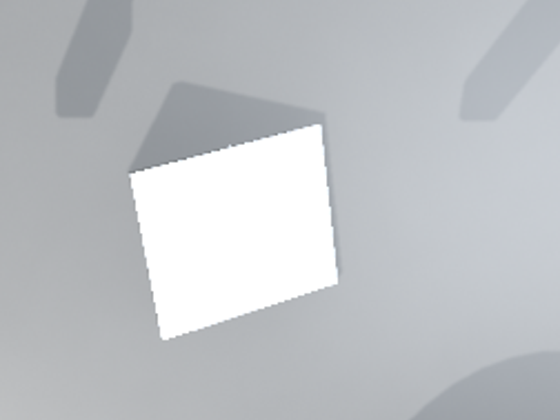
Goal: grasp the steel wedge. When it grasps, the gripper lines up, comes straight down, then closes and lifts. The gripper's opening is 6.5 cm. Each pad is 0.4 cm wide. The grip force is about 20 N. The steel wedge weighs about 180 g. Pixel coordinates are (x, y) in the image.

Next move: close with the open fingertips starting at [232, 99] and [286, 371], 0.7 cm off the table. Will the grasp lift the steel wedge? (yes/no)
yes
